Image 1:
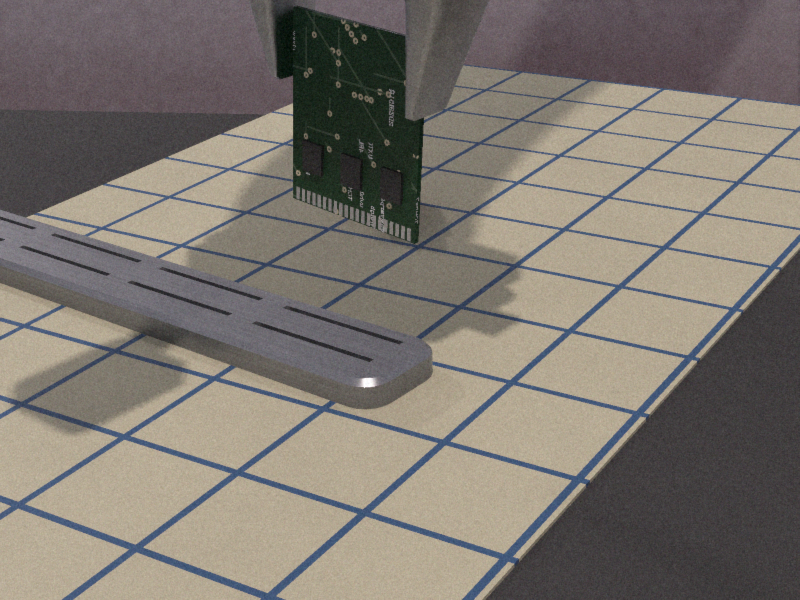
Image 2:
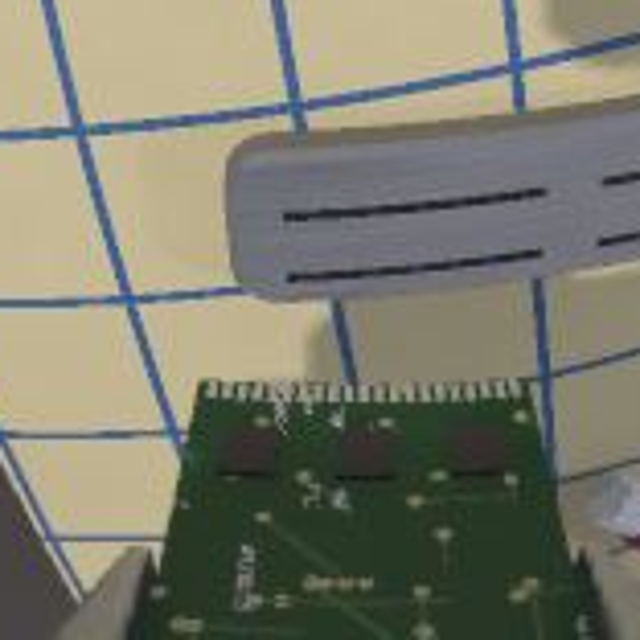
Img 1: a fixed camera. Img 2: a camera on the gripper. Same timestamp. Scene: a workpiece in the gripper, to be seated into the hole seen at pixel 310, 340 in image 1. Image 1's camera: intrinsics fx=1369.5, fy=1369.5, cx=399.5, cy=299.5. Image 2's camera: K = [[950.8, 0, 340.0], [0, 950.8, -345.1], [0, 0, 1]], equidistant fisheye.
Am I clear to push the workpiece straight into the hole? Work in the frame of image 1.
Not yet. Swing the workpiece's back end 4° left and 3° farther from the camera, pivoting on its leading end. Roll it 2° counterclockwise, as seen from its back end. Shift the workpiece 13.7 mm left and 3.4 mm farther from the camera. Then guide it straight in.
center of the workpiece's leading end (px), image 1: [353, 219]
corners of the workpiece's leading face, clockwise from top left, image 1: [293, 198], [297, 197], [417, 242], [413, 244]
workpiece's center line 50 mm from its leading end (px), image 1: [357, 39]
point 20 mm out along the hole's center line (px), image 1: [306, 275]
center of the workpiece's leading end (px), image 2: [363, 387]
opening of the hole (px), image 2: [417, 207]
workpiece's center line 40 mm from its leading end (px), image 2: [366, 618]
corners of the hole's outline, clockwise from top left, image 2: [282, 212], [547, 186], [546, 196], [283, 221]
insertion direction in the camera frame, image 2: [-0.07, 0.01, 1.00]
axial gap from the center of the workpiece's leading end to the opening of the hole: 37.1 mm
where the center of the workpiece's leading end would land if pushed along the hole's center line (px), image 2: [343, 244]
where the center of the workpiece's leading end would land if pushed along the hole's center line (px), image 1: [359, 343]
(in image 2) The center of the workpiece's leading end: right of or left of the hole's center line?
left
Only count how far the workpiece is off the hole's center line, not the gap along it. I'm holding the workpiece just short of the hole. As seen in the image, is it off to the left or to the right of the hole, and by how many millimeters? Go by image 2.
To the left, 13.3 mm
